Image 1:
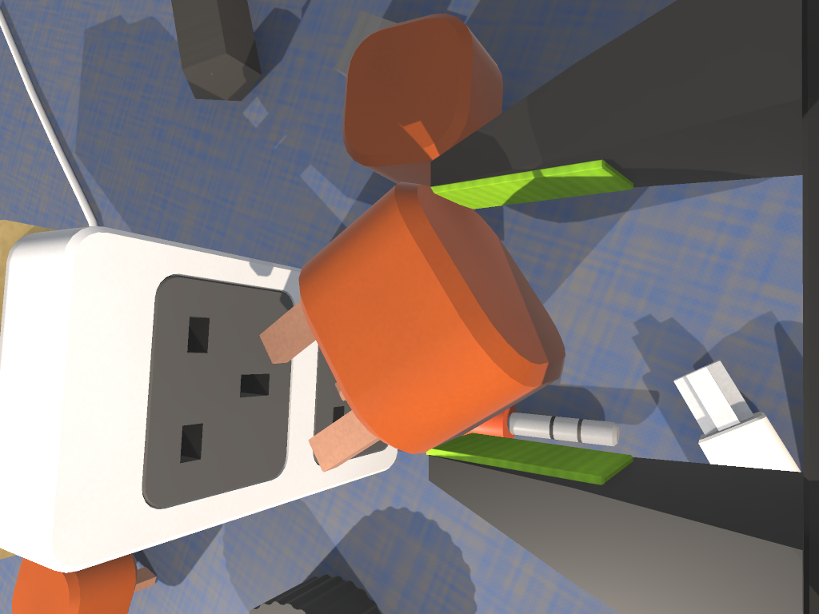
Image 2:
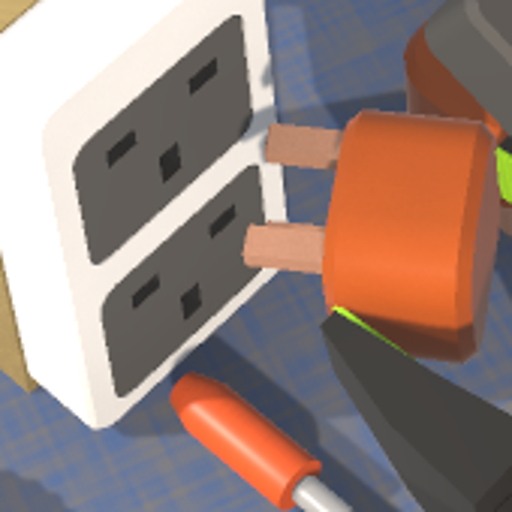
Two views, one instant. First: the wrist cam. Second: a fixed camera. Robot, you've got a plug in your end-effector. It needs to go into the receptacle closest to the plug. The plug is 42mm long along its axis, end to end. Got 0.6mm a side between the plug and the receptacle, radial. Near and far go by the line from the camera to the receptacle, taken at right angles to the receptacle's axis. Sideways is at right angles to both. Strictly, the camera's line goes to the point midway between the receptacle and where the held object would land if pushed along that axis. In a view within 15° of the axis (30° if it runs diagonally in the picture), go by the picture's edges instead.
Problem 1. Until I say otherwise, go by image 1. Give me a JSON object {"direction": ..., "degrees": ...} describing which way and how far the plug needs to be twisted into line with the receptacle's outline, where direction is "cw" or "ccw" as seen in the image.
{"direction": "cw", "degrees": 3}
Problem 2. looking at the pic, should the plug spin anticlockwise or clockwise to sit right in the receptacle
clockwise
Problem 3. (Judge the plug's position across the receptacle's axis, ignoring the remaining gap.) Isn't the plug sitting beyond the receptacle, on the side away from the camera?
Yes
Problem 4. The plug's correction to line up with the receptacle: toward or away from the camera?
Toward
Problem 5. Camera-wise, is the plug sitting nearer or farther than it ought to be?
farther
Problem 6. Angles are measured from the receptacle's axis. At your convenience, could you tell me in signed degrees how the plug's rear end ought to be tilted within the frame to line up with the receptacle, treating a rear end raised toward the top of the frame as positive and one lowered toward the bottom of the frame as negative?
-33°
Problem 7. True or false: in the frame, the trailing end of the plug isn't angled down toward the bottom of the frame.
True
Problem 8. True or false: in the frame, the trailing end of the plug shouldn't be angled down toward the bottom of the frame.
False
